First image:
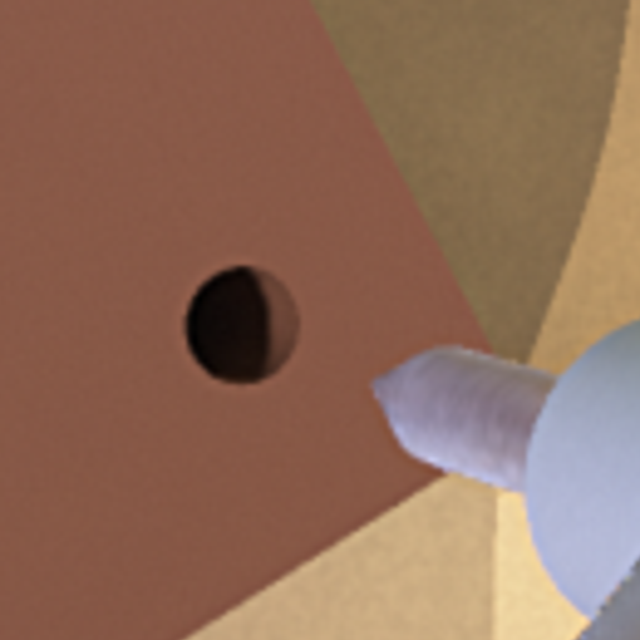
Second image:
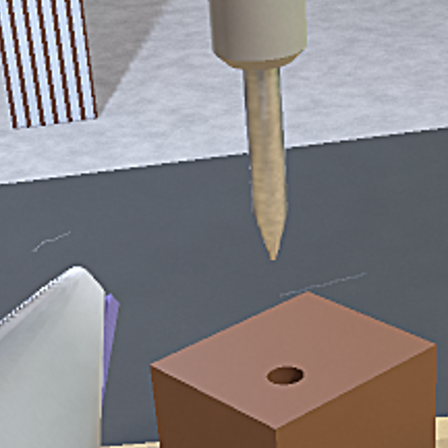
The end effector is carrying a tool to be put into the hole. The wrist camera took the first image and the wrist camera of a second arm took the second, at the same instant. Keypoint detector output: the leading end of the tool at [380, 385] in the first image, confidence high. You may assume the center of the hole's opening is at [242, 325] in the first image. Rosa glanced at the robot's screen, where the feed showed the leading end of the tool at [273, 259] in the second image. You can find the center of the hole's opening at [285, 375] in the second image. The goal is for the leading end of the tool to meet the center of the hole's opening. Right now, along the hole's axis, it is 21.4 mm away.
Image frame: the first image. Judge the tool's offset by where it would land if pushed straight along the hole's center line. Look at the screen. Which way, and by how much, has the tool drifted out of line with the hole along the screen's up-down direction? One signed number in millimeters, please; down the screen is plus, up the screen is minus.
+1 mm
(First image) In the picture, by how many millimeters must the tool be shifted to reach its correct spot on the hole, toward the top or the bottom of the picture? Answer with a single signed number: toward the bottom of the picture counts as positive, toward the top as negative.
-1 mm
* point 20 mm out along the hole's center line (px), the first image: [381, 367]
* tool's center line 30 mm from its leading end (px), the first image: [636, 464]
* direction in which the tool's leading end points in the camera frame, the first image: [-0.51, -0.15, 0.85]
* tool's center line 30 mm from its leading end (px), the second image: [261, 76]
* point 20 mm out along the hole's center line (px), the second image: [278, 268]
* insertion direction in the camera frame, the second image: [0.06, 0.83, 0.55]
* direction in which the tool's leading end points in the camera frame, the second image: [0.06, 0.83, 0.55]
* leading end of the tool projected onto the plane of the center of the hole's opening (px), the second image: [280, 374]
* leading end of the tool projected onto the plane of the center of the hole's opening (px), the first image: [231, 338]
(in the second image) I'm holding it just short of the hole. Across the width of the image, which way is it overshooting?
To the left.
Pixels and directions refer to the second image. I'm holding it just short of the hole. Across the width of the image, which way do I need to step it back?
To the right.
